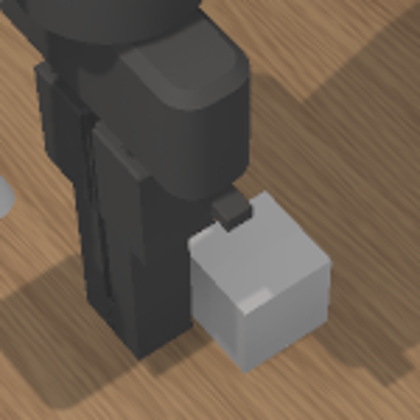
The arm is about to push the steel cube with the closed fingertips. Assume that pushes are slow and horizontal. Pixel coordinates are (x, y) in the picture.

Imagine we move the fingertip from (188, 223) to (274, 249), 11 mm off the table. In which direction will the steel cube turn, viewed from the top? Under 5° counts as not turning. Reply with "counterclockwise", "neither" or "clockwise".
clockwise

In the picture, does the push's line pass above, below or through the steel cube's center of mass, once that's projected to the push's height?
Above it

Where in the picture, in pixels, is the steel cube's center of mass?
(255, 283)

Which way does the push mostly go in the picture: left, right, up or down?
right
